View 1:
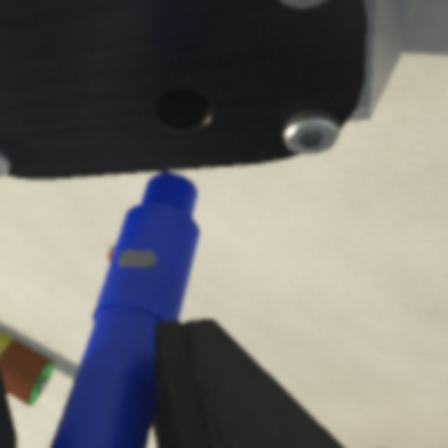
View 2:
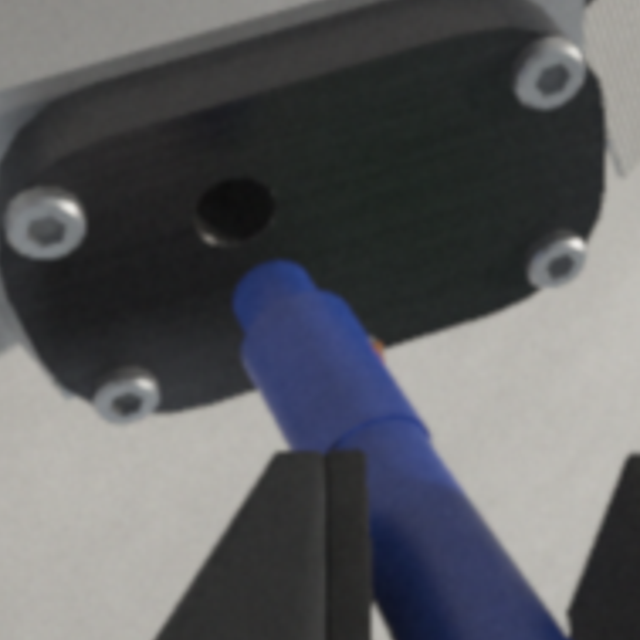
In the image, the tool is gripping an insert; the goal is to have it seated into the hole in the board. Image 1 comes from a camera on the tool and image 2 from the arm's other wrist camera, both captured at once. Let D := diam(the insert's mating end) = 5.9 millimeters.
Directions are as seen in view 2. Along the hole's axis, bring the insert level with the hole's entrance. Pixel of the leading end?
[239, 200]
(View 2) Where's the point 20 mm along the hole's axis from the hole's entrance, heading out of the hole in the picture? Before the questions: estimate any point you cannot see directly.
[292, 384]
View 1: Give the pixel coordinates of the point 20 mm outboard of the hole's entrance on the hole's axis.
[170, 241]
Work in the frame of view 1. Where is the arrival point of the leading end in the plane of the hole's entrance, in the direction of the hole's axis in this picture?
[179, 118]
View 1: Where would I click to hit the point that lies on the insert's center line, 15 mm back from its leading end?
[140, 300]
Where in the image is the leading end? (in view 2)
[270, 292]
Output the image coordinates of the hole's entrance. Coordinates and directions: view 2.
[236, 212]
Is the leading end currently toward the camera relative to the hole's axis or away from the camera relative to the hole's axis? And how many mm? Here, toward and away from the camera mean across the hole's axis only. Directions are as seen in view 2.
1.1 mm toward
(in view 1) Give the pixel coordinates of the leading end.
[172, 188]
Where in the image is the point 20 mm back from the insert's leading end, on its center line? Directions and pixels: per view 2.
[384, 485]
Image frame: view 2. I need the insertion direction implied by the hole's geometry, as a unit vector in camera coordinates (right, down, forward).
[-0.28, -0.64, 0.72]
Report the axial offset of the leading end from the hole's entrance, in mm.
11.6
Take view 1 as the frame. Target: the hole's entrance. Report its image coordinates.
[182, 111]
